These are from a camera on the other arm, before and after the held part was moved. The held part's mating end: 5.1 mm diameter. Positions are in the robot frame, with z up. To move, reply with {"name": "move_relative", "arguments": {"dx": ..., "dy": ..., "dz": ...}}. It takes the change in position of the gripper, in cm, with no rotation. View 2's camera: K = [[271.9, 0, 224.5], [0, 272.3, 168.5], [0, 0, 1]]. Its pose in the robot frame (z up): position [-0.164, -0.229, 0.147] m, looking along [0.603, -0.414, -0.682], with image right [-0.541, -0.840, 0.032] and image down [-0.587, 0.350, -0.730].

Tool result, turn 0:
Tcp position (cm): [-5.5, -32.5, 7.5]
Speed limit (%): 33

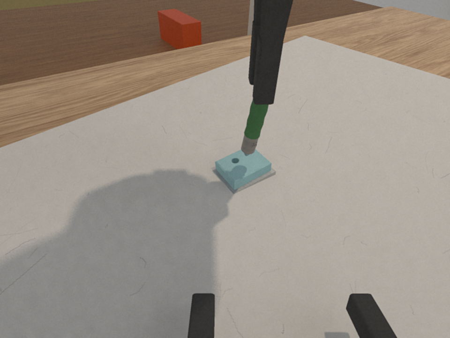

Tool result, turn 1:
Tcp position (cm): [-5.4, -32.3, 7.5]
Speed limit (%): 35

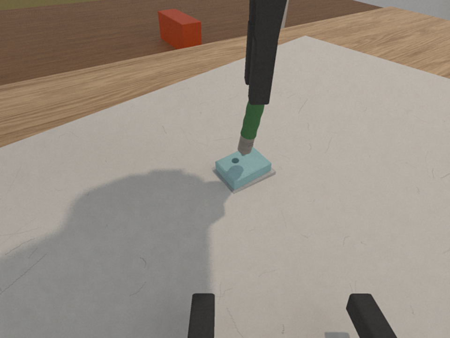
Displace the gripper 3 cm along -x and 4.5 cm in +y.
{"name": "move_relative", "arguments": {"dx": -3.0, "dy": 4.5, "dz": 0.0}}
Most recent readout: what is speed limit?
35%
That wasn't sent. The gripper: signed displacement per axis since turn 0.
[0.1, 0.2, 0.0]
